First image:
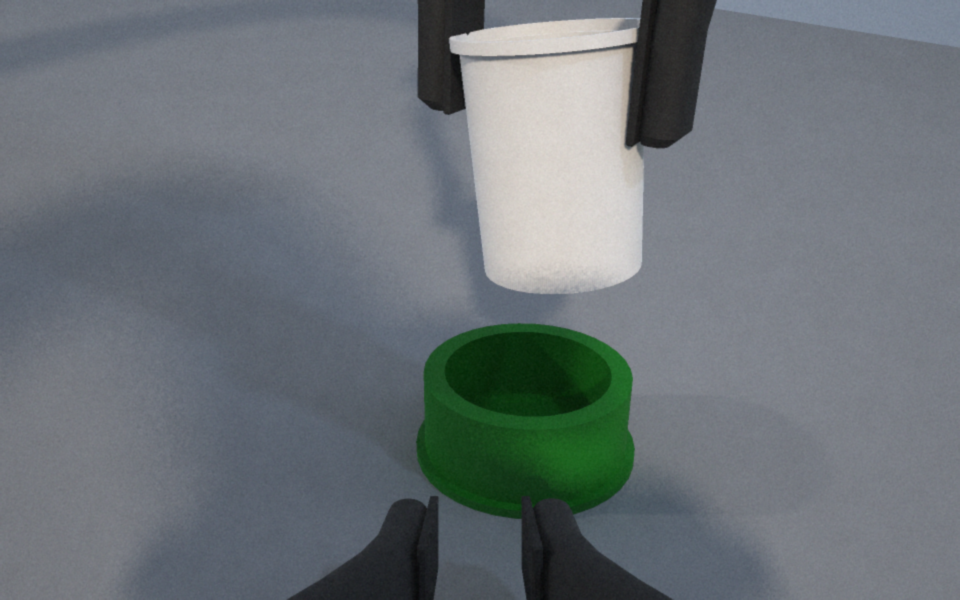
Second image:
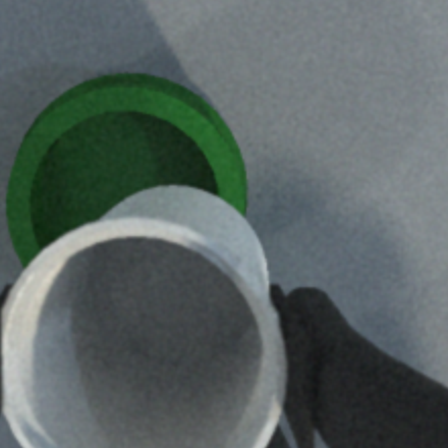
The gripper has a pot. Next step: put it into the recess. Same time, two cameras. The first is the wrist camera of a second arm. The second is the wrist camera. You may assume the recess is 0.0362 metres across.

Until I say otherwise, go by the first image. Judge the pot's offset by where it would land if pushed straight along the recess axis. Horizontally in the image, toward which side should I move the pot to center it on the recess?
The left.
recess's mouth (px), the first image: (527, 370)
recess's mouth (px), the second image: (124, 206)
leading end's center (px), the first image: (562, 264)
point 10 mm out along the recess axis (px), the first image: (529, 329)
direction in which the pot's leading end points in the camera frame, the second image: [0.14, -0.01, 0.99]
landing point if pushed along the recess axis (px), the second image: (174, 241)
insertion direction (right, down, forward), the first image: [-0.01, 0.90, 0.43]
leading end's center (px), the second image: (174, 278)
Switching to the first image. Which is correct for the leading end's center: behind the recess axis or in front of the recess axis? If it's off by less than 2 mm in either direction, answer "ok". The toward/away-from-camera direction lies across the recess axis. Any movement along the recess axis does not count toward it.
in front
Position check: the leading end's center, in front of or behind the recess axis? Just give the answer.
in front
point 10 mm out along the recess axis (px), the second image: (121, 215)
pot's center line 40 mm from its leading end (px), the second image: (140, 358)
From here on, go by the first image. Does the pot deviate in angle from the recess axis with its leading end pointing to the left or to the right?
right
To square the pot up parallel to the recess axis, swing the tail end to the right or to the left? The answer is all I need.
right
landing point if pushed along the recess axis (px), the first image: (554, 396)
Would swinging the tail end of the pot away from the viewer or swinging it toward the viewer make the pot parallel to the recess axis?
toward
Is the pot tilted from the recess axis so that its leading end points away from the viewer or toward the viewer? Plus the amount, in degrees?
toward, 2°
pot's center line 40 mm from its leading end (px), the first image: (551, 45)
